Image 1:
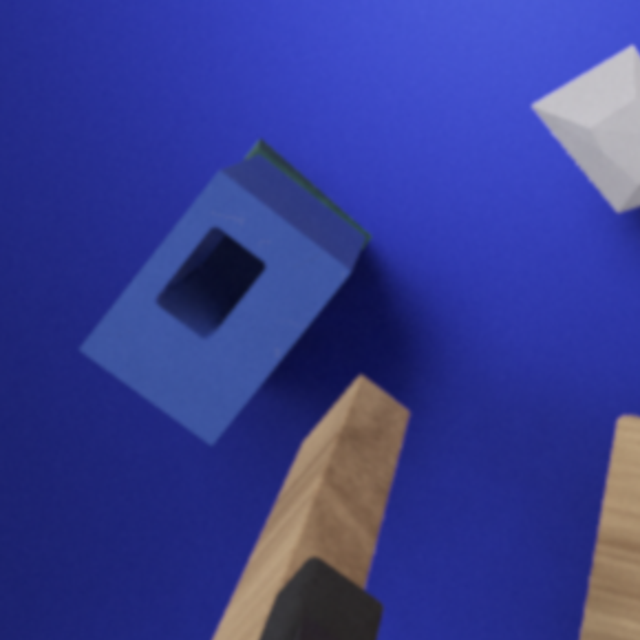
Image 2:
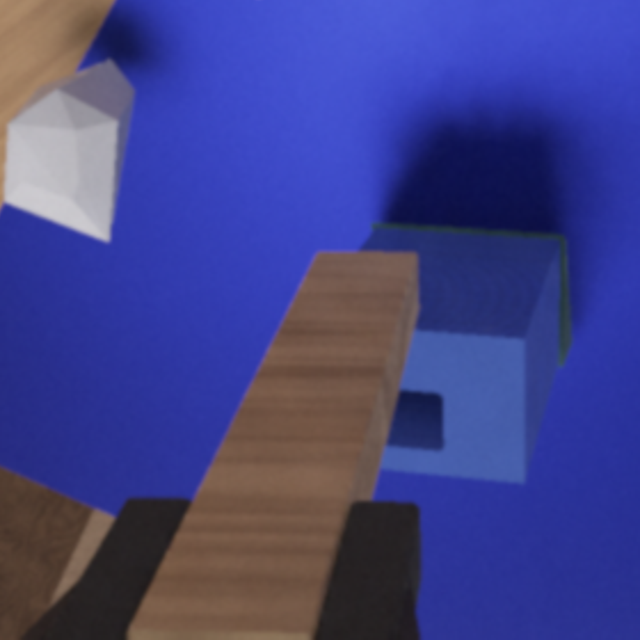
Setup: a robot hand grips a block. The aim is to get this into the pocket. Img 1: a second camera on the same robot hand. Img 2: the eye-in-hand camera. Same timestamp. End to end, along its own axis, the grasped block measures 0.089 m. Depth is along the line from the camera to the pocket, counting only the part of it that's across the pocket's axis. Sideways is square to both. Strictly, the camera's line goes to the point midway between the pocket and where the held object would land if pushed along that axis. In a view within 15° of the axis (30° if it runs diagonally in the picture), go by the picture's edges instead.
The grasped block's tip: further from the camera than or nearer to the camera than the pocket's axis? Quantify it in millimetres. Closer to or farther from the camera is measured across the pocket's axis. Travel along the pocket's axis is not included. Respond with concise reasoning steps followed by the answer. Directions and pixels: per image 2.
Image 2: tip at [368, 279], pocket at [396, 418]
Image 1: tip at [356, 426], pocket at [210, 283]
Let g be the gap along the axis, d the offset away from image 2's camera, and s the offset to the right in image 2
s ≈ -16.6 mm
In image 2 it looks -17.4 mm out along the axis: 0.57 g + 0.82 d + 0.05 s = -17.4
In image 1 it looks 34.7 mm across the axis (down is positive): -0.94 d - 0.34 s = 34.7
Solving: g = 15.4 mm, d = -30.9 mm
=> nearer, 30.9 mm

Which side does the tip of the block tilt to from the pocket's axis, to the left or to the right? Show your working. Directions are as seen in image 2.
Tip at [368, 279]
50 mm back along its center line: [306, 448]
If it were straight, that would be at [249, 447]
The difference has a component of 50.2 px to the right
At about 8.06 px/mm, that's 50.2 / 8.06 = 6.2 mm
Its rear end leans asin(6.2 / 50) = 7° that way, so its tip points to the left
=> left

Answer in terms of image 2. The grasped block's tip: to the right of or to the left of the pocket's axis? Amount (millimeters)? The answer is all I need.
left, 16.6 mm

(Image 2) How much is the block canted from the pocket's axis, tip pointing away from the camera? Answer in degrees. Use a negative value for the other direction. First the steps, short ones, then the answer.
Tip at [368, 279]
50 mm back along its center line: [306, 448]
If it were straight, that would be at [249, 447]
The difference has a component of 26.3 px nearer to the camera
At about 6.72 px/mm, that's 26.3 / 6.72 = 3.9 mm
Its rear end leans asin(3.9 / 50) = 4° that way, so its tip points further from the camera
=> 4
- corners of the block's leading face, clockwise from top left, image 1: [362, 378], [405, 411], [351, 473], [308, 442]
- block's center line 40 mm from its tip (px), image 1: [312, 549]
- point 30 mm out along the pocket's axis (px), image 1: [172, 318]
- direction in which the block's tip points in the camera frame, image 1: [0.02, -0.26, 0.97]
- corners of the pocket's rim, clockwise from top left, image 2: [347, 384], [443, 393], [444, 451], [350, 442]
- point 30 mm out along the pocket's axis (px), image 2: [345, 517]
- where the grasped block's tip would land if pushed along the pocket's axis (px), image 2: [393, 244]
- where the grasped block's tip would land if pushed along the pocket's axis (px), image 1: [362, 401]

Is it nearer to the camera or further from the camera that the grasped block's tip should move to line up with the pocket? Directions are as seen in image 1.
nearer
